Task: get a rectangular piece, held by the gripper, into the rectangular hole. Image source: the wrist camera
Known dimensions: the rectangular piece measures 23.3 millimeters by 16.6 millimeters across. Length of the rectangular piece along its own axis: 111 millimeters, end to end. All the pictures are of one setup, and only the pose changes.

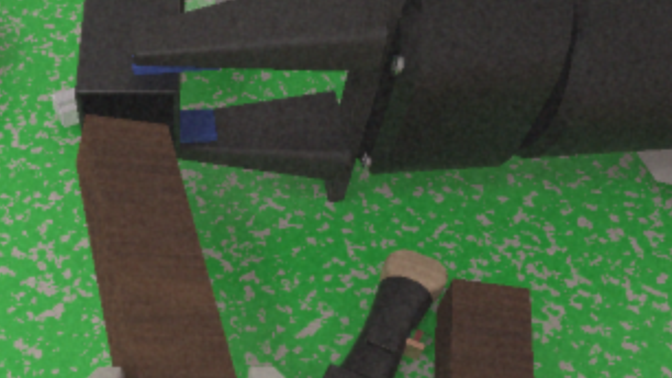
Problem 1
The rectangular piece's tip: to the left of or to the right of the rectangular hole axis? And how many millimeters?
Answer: Left, 2.4 mm
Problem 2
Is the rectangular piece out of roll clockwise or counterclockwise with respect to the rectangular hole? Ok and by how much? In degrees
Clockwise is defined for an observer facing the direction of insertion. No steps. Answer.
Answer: Clockwise, 18°
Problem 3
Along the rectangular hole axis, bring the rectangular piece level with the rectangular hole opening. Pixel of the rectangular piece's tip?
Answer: (121, 118)

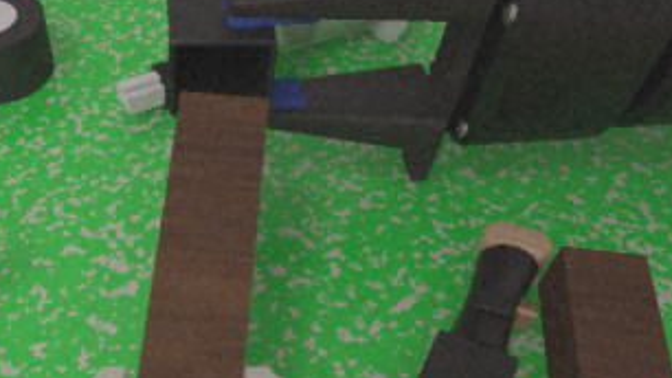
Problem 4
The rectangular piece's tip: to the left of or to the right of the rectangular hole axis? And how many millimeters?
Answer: Right, 0.3 mm
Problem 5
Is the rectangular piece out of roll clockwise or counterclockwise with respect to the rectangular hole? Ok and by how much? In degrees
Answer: 0°
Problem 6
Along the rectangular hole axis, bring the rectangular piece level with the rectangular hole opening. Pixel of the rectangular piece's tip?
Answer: (222, 90)

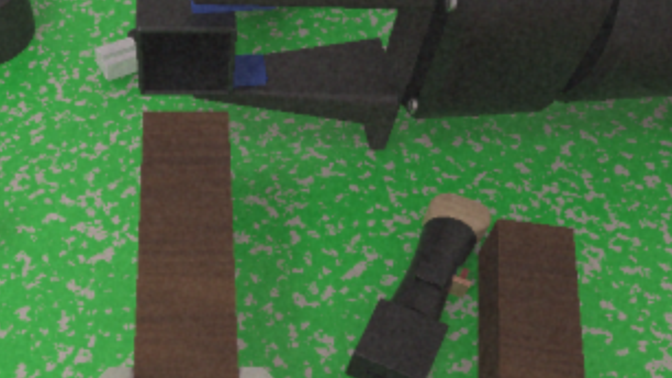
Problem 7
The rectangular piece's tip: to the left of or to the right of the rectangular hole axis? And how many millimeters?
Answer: 0.0 mm
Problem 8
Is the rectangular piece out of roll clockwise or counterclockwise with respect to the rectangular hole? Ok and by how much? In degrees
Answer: 0°
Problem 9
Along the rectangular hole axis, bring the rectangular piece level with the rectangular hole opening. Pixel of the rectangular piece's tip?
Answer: (185, 64)

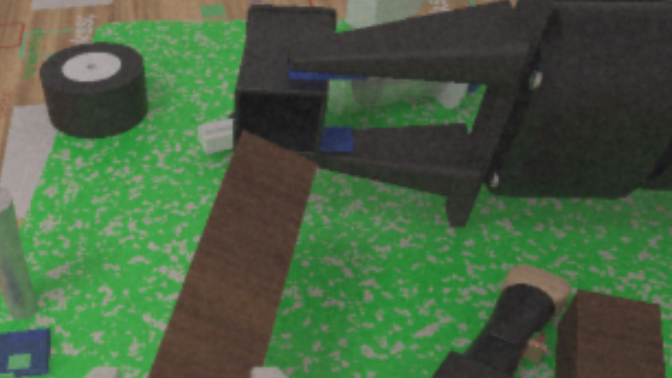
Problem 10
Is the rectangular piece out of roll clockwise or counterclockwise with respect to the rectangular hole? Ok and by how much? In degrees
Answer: Clockwise, 18°
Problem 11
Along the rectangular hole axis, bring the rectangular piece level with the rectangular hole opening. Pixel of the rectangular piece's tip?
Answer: (278, 109)

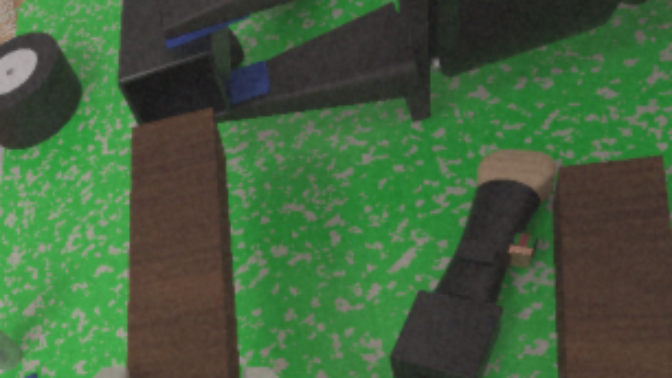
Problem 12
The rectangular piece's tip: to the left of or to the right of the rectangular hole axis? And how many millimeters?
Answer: Right, 1.0 mm
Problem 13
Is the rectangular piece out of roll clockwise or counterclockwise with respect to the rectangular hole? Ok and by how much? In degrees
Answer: Clockwise, 4°
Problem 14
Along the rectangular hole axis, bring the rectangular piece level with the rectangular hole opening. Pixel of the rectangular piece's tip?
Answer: (179, 94)

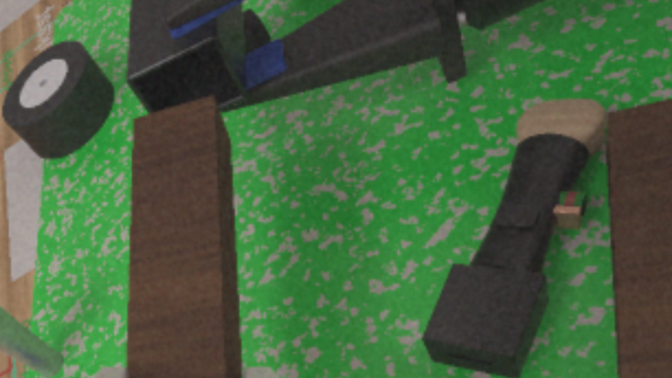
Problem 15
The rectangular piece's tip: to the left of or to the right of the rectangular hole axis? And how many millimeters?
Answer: Left, 1.3 mm
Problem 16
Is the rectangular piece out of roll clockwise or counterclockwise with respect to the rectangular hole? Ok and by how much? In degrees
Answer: Clockwise, 9°
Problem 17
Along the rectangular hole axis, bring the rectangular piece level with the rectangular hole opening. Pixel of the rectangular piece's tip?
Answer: (183, 85)

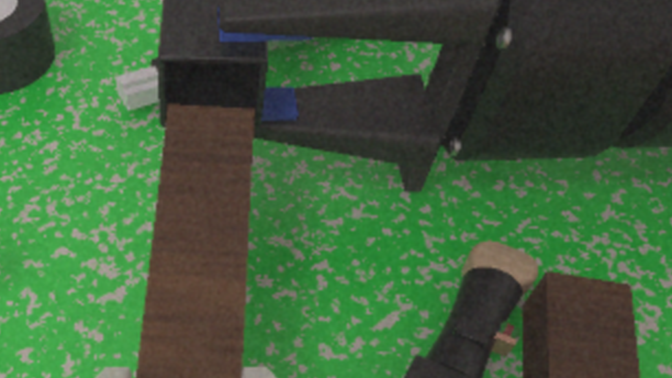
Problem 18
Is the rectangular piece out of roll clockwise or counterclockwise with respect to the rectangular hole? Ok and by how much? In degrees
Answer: 0°
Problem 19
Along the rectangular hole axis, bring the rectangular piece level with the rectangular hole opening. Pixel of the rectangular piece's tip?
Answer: (211, 111)

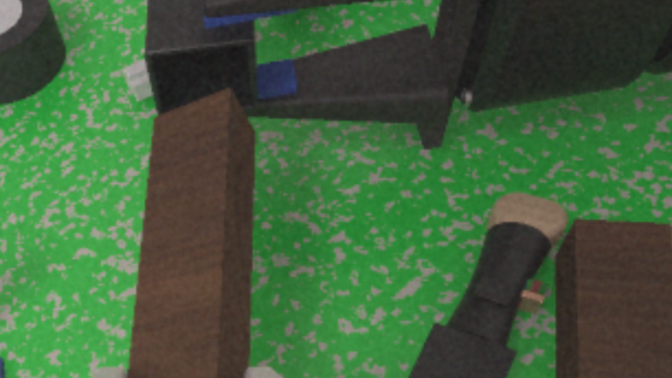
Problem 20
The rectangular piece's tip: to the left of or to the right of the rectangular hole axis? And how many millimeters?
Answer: Right, 0.6 mm
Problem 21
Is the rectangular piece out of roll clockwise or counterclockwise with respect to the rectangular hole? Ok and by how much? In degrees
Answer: Counterclockwise, 20°
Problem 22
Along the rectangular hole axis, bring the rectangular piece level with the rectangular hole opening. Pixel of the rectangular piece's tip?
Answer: (205, 96)
